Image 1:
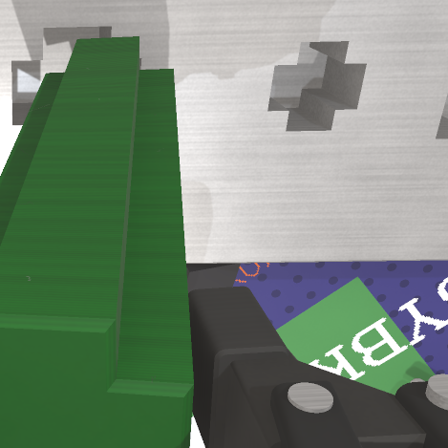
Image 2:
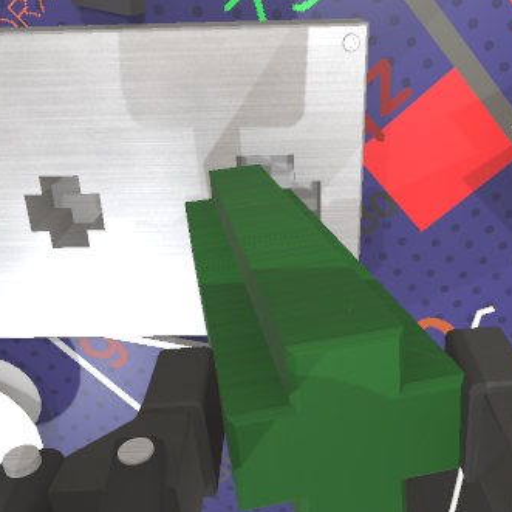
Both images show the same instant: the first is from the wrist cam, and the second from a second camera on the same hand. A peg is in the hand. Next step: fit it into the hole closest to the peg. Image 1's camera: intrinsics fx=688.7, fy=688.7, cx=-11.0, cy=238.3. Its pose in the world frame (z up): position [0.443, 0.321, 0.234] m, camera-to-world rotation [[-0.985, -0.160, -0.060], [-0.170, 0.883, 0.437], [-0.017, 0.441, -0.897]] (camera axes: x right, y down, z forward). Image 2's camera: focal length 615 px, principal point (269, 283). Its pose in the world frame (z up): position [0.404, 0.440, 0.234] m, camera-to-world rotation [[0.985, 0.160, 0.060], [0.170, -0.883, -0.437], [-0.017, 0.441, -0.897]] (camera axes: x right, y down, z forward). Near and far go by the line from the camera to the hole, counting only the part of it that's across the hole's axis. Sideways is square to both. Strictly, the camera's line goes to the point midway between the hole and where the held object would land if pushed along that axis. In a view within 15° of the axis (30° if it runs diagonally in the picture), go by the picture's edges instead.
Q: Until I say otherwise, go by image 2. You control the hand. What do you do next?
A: Tilt the peg's rear end 10° left and 6° farther from the camera, pivoting on its tip. Twist it 4° clockwise, as seen from its rear end. Move the peg 8.8 mm right and 1.6 mm closer to the camera. Then guide it straight in.
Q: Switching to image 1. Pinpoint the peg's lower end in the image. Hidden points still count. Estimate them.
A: (109, 98)
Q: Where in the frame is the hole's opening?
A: (75, 92)
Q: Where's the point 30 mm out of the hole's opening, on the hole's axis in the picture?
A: (86, 121)
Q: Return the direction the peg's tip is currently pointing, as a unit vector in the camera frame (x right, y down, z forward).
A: [0.20, -0.51, 0.84]
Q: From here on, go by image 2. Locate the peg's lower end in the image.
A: (240, 218)
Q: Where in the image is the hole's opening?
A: (266, 209)
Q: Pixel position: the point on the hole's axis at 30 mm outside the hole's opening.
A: (264, 241)
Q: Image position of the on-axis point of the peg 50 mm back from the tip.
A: (263, 267)
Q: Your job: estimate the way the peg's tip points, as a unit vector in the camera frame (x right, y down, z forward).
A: [-0.17, -0.36, 0.92]
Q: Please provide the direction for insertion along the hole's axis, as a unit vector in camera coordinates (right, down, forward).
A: [0.02, -0.44, 0.90]
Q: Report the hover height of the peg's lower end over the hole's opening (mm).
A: 8.5 mm
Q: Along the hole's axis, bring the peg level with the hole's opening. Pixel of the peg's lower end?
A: (241, 210)
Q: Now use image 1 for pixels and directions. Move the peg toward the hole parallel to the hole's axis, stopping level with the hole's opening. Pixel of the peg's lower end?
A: (105, 91)
